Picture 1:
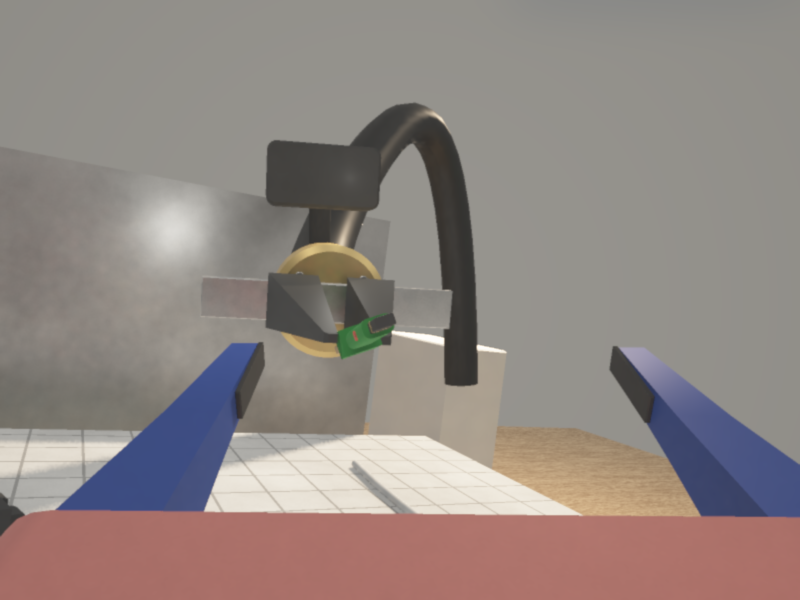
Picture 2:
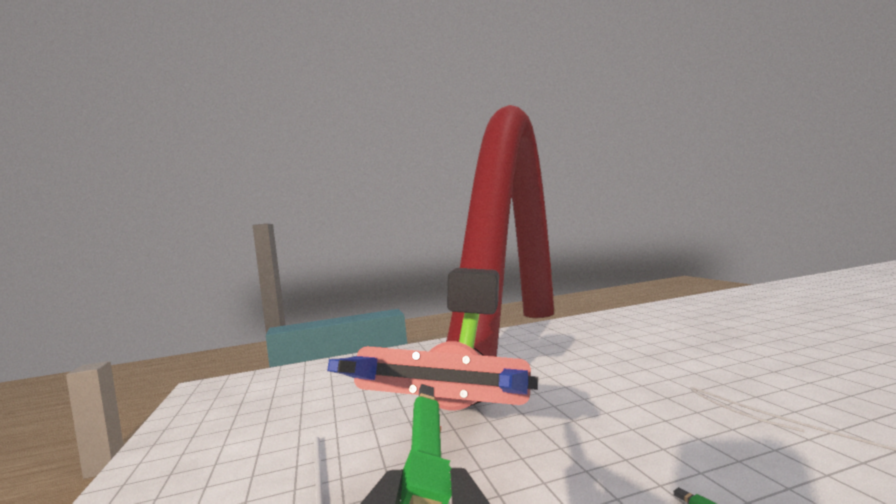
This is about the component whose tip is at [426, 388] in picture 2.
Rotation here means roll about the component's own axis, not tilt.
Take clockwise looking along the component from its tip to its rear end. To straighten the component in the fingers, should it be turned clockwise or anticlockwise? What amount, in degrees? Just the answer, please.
clockwise, 21°

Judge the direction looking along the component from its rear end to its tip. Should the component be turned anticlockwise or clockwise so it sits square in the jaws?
anticlockwise
